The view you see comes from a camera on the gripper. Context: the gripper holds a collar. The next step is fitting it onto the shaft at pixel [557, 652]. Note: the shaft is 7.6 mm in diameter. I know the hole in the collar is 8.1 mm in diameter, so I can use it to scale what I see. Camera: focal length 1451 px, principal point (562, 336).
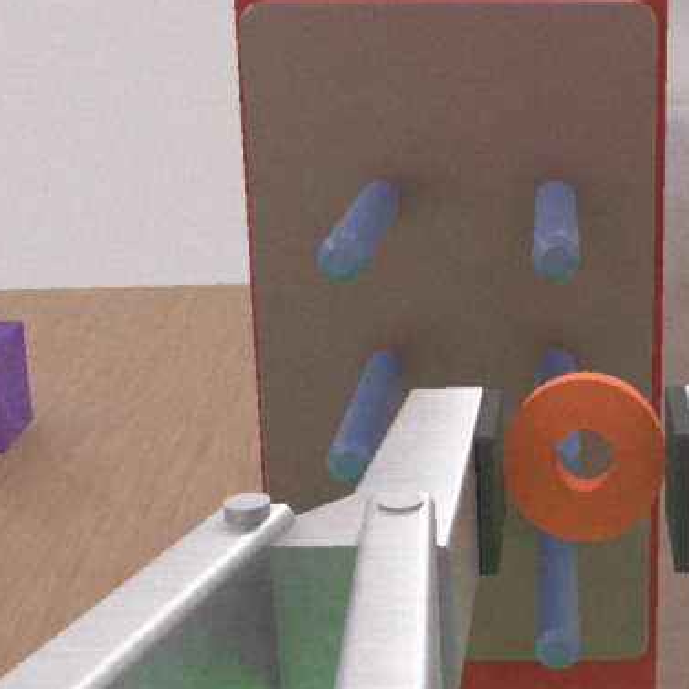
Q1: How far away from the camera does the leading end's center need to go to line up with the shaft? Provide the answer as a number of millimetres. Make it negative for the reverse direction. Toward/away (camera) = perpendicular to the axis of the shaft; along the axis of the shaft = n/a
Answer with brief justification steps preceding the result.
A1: Leading end at (586, 449), shaft at (557, 652)
Gap along the axis ≈ 40.4 mm
Pushed straight on, it lands at (580, 365)
Its miss has a component of 286.4 px towards the camera
Scale that way ≈ 5.59 px/mm
Offset = 286.4 / 5.59 = 51.2 mm
So: 51.2
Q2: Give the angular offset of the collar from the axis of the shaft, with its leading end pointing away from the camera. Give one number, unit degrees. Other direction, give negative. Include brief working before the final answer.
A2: Leading end at (586, 449)
10 mm back along its center line: (583, 461)
If it were straight, that would be at (588, 476)
The difference has a component of 14.3 px towards the camera
At about 7.31 px/mm, that's 14.3 / 7.31 = 2.0 mm
Its back end leans asin(2.0 / 10) = 12° that way, so its leading end points away from the camera
So: 12
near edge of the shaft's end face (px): (557, 640)
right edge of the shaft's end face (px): (571, 652)
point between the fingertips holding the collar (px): (584, 450)
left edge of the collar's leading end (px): (508, 451)
